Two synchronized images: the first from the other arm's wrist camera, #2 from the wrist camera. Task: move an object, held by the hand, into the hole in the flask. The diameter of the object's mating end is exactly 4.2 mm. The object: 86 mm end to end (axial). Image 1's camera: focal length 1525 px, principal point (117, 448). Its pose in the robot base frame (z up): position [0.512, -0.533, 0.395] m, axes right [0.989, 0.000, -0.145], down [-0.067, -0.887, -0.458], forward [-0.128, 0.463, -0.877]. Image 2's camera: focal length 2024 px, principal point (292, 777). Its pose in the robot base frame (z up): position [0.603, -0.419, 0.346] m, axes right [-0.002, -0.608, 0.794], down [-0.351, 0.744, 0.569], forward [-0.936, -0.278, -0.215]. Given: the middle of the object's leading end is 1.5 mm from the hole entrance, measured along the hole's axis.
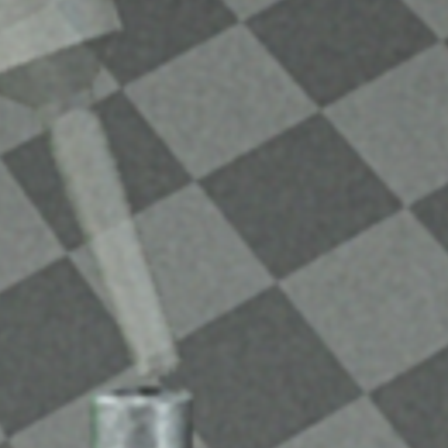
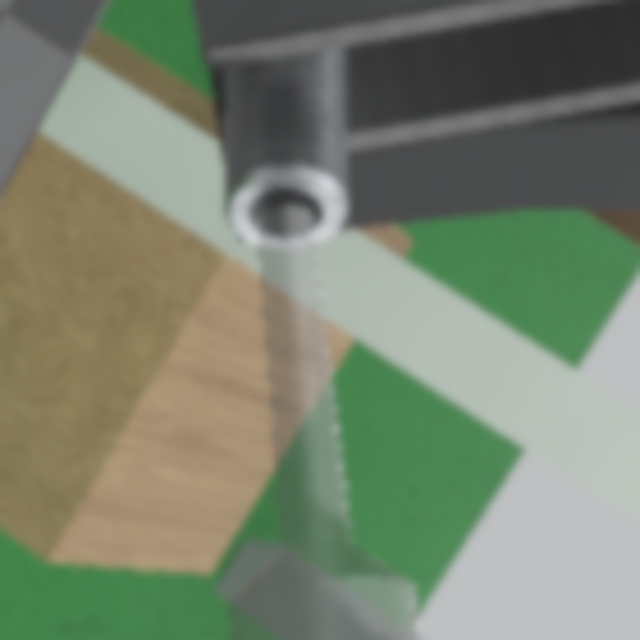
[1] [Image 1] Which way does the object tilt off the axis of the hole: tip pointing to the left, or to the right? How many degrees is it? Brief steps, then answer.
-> Tip at (160, 370)
20 mm back along its center line: (63, 102)
If it were straight, that would be at (156, 84)
The difference has a component of 92.8 px to the left
At about 14.45 px/mm, that's 92.8 / 14.45 = 6.4 mm
Its back end leans asin(6.4 / 20) = 19° that way, so its tip points to the right
Final answer: Right, 19°
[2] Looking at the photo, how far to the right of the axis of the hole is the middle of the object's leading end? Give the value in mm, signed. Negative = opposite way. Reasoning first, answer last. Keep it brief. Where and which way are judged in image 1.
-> Tip at (160, 370), hole at (140, 391)
Gap along the axis ≈ 1.5 mm
Pushed straight in, it lands at (160, 391)
Its miss has a component of 20.4 px to the right
Scale that way ≈ 13.89 px/mm
Offset = 20.4 / 13.89 = 1.5 mm
Final answer: 1.5
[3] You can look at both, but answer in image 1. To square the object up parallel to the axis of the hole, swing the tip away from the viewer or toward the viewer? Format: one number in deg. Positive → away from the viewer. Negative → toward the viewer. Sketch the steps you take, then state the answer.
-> If it were straight, the object would be seen about 83° from end-on
It's seen about 79° from end-on
Its back end leans 83 - 79 = 4° toward the viewer, so its tip points away from the viewer
Final answer: -4
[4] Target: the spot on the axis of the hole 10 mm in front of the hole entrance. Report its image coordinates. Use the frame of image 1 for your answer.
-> (138, 252)
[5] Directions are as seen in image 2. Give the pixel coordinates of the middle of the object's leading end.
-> (284, 217)
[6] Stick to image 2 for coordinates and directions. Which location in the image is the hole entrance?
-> (285, 213)
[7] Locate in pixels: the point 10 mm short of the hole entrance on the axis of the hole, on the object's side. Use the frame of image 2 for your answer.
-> (285, 348)
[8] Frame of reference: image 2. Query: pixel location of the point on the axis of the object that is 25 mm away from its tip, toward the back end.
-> (323, 627)
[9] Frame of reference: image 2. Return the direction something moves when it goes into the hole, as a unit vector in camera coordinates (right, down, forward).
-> [0.00, -0.91, 0.42]
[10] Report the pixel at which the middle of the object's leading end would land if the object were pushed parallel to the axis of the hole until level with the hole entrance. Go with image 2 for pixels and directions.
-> (284, 197)
